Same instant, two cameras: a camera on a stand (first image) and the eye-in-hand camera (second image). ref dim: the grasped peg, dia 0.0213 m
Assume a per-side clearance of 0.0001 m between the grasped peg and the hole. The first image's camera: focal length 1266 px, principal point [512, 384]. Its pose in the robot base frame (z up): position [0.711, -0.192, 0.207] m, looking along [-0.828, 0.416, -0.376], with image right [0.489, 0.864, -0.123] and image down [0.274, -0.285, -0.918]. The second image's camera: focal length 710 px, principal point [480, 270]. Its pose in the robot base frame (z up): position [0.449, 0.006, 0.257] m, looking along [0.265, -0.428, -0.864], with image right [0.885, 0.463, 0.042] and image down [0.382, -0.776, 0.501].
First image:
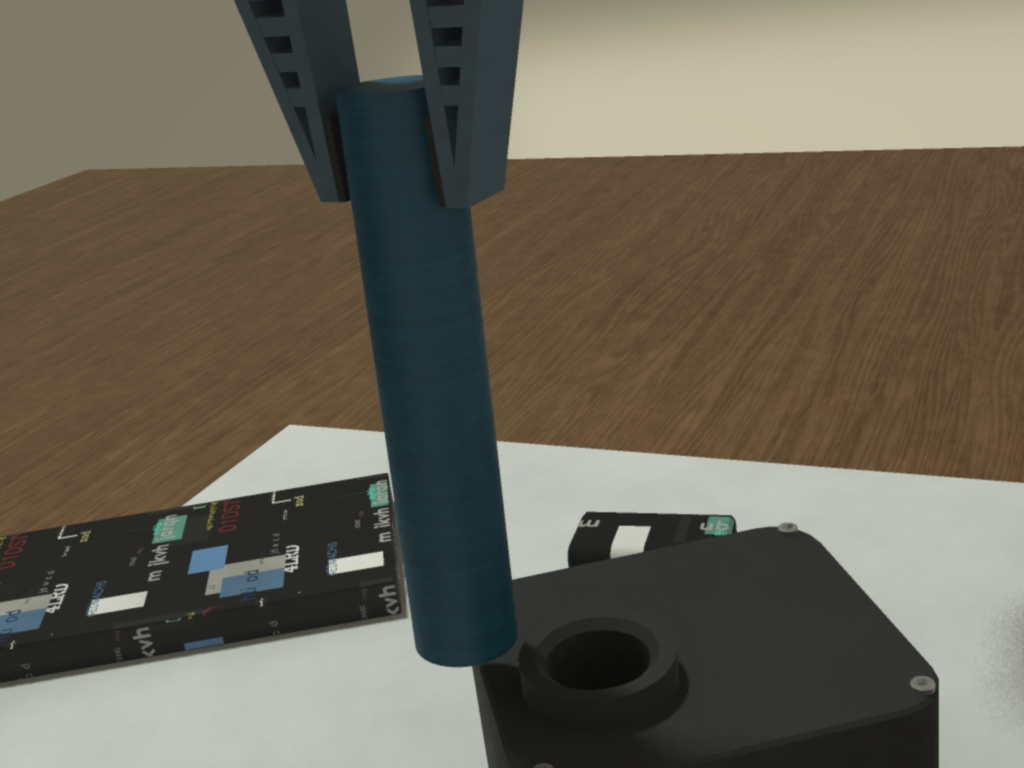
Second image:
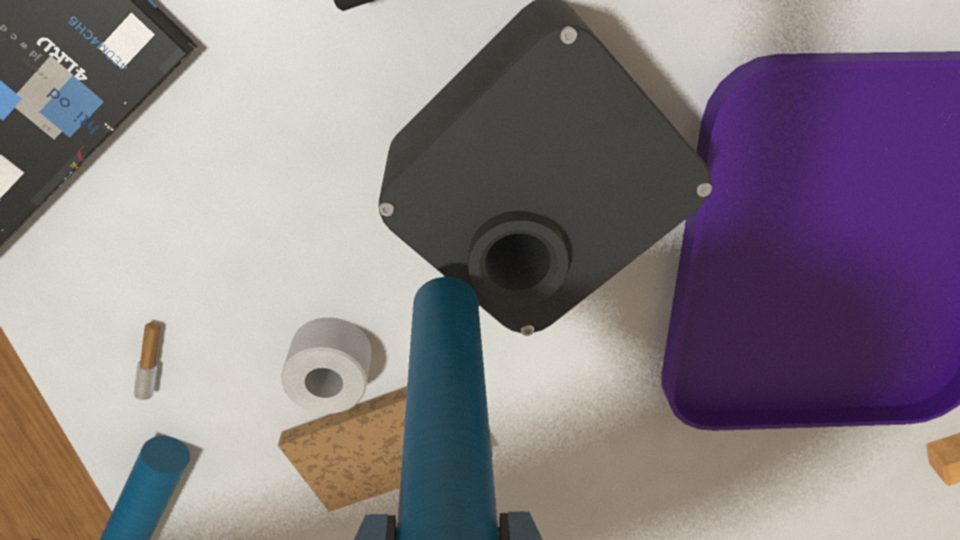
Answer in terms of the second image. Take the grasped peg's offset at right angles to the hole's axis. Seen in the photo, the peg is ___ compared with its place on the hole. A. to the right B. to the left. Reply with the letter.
B
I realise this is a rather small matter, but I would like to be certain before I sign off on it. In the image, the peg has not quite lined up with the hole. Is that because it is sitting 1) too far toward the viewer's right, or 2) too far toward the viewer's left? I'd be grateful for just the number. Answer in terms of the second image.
2
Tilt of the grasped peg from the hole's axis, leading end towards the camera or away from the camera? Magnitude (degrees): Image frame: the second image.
Away, 2 deg
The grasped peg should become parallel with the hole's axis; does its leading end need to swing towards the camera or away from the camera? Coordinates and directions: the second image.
Towards
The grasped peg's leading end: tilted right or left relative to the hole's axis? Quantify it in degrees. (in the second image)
0 deg
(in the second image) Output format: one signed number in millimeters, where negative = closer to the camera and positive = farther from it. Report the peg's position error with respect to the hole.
9.9
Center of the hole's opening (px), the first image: [597, 651]
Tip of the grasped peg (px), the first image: [466, 638]
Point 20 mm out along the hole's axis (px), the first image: [587, 567]
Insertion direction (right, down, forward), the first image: [0.12, 0.92, 0.38]
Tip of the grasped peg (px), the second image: [445, 305]
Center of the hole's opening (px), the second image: [518, 265]
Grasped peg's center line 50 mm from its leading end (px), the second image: [446, 402]
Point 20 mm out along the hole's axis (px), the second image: [524, 298]
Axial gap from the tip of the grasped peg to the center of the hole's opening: 4.5 mm
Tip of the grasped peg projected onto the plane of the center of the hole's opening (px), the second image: [445, 297]
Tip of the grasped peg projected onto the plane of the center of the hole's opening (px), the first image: [469, 656]
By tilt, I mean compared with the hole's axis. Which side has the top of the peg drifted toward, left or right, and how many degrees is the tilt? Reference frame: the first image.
Right, 2°
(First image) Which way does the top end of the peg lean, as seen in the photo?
Right
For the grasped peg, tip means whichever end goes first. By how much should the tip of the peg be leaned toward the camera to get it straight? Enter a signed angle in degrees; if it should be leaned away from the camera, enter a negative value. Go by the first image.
-2°
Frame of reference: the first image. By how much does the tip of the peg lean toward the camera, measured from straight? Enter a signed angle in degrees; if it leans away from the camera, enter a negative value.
2°
